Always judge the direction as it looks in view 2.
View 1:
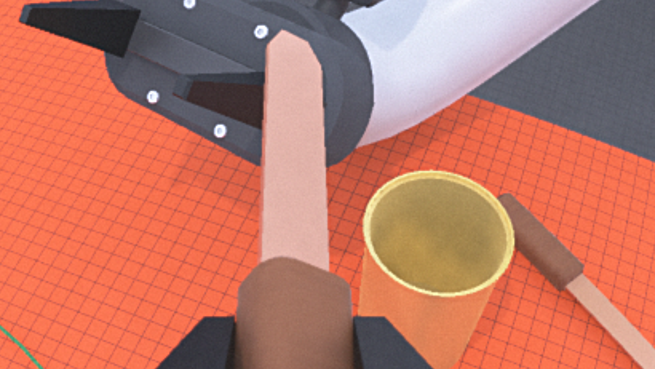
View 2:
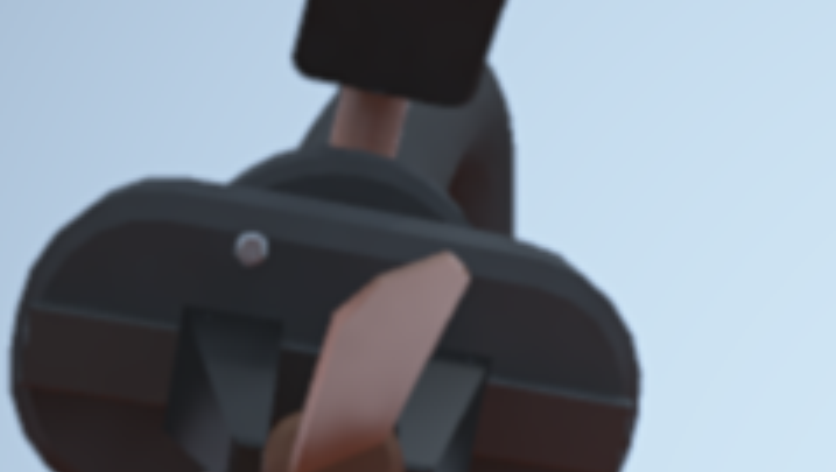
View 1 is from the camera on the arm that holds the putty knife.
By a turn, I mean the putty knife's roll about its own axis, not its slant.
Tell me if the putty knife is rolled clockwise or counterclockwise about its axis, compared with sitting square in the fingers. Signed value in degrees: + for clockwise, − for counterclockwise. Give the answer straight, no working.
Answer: -31
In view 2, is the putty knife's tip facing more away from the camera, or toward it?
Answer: toward
